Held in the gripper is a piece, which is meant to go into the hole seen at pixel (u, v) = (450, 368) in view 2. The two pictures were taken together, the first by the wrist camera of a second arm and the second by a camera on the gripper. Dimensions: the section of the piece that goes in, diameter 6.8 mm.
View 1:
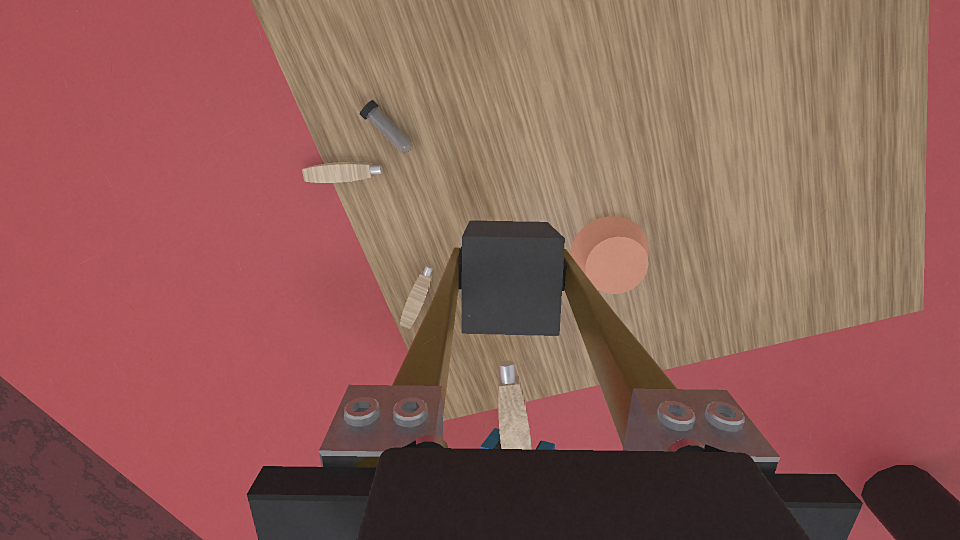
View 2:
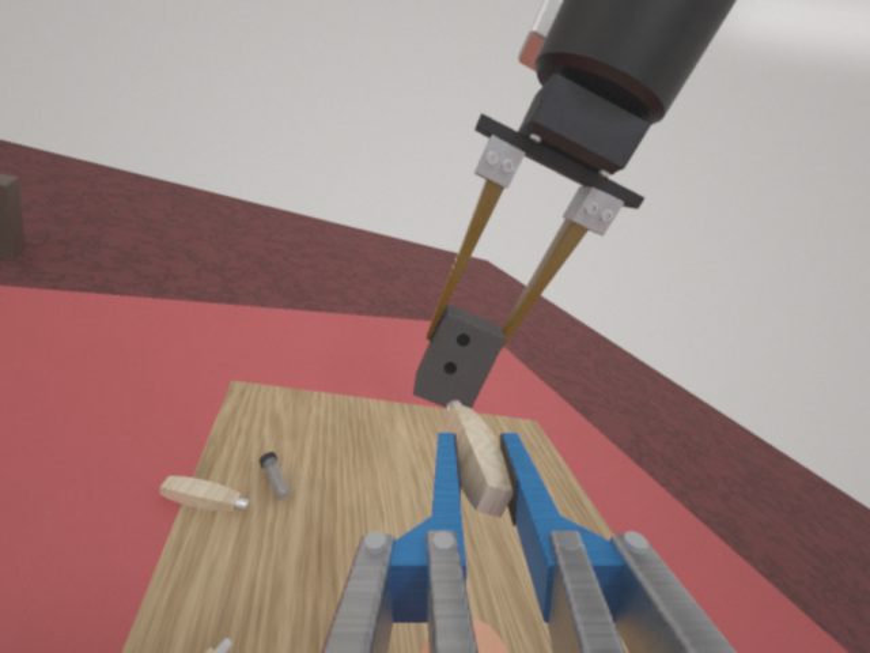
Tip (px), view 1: [506, 363]
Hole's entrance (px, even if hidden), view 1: [497, 311]
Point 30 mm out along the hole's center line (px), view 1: [496, 380]
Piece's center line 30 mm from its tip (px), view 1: [514, 427]
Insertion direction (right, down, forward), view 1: [0.02, -0.98, -0.21]
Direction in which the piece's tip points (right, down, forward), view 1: [-0.12, -0.98, -0.16]
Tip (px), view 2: [454, 406]
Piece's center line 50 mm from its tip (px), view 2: [484, 476]
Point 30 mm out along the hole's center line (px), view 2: [453, 391]
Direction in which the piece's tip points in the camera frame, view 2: [-0.15, -0.25, 0.96]
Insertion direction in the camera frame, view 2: [0.00, -0.24, 0.97]
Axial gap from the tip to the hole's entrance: 25.8 mm
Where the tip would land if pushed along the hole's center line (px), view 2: [451, 384]
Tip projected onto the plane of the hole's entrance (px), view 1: [508, 305]
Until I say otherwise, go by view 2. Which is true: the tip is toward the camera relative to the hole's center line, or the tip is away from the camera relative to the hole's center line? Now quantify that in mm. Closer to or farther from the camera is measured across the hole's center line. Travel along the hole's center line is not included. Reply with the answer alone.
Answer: Away, 9.5 mm
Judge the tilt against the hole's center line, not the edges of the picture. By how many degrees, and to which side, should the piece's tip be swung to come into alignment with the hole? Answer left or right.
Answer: 8 degrees, right
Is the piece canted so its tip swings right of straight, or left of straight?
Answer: Left
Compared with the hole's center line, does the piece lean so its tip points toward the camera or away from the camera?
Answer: Toward
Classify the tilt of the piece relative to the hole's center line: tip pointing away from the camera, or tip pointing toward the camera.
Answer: Toward
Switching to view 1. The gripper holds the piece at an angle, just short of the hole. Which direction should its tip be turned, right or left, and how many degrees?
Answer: Right, 8 degrees
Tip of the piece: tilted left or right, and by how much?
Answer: Left by 8°
